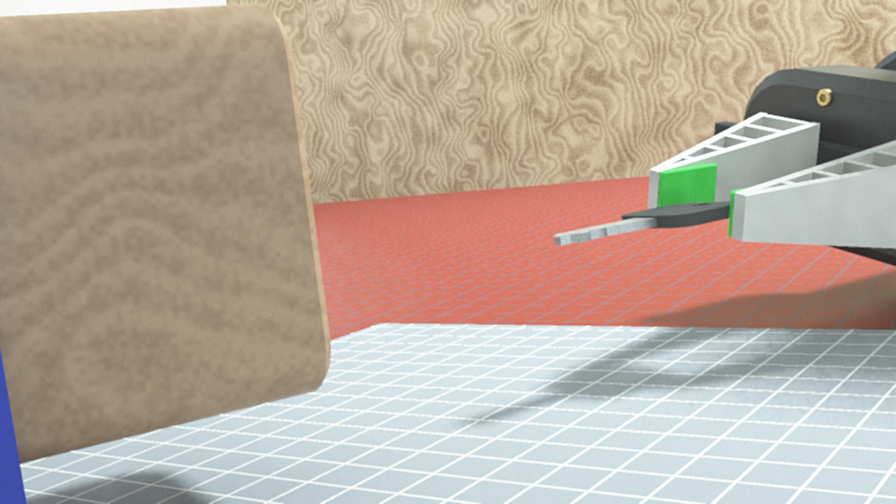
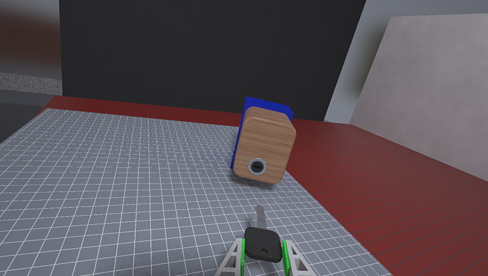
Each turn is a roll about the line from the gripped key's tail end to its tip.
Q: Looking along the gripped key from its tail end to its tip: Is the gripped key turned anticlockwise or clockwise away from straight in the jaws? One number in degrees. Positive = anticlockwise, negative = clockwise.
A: -13
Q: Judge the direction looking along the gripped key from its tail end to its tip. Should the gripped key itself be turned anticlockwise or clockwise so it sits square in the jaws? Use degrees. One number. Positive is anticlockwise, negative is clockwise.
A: 13
